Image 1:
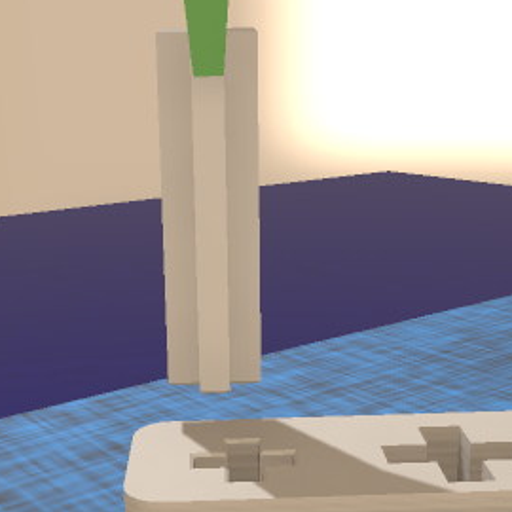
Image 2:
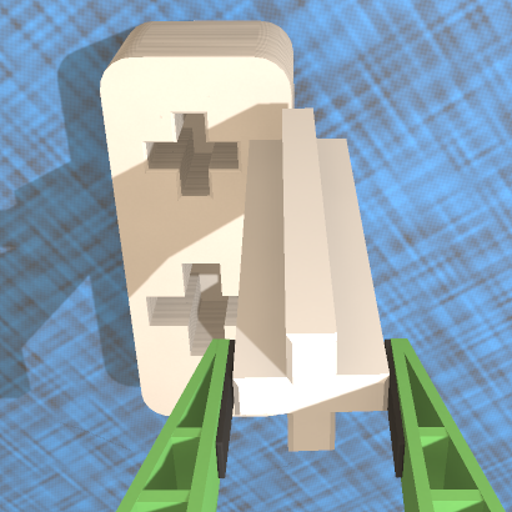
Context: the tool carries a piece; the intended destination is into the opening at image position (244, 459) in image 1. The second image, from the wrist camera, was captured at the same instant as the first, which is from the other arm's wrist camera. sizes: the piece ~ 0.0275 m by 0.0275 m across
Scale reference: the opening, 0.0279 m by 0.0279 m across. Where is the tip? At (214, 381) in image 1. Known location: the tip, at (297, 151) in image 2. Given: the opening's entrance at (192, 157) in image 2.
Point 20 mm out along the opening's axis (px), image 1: (242, 390)
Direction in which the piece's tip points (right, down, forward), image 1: [0.01, 0.96, 0.28]
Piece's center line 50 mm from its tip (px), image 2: (303, 244)
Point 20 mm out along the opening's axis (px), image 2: (183, 187)
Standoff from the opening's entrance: 11.9 mm
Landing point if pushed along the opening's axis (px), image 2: (298, 134)
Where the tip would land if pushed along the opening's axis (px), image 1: (215, 417)

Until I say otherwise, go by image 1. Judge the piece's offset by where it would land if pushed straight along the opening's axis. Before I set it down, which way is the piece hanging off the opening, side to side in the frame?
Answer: Left

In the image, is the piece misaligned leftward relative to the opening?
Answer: Yes

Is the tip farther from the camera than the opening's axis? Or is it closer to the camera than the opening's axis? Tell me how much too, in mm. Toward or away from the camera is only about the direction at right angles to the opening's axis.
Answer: Farther, 32.5 mm

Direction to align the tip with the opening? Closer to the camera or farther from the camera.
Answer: Closer

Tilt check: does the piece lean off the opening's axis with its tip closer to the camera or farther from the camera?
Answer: Closer

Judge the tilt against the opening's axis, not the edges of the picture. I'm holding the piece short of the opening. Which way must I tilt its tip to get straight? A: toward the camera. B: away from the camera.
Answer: B
